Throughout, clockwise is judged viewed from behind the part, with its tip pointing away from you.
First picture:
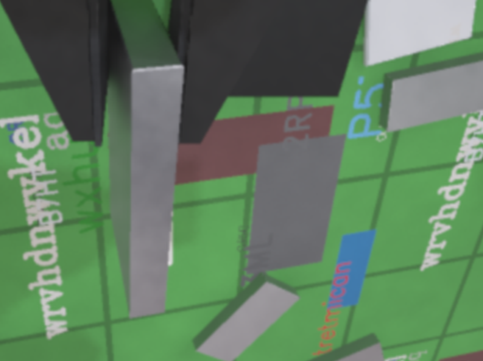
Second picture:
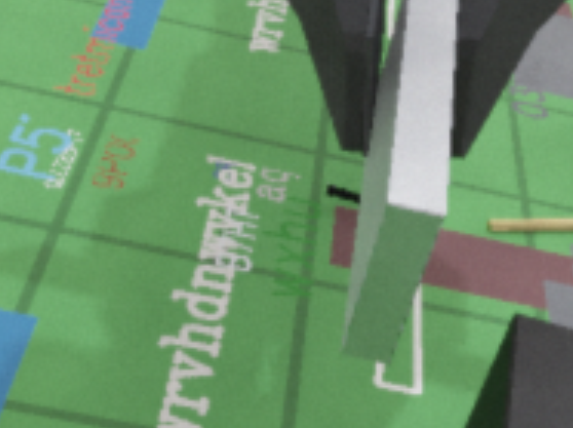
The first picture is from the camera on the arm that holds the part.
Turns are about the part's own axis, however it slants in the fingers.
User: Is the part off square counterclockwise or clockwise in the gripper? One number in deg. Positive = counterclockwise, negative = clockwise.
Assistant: 11

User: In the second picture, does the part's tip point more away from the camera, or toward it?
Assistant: toward
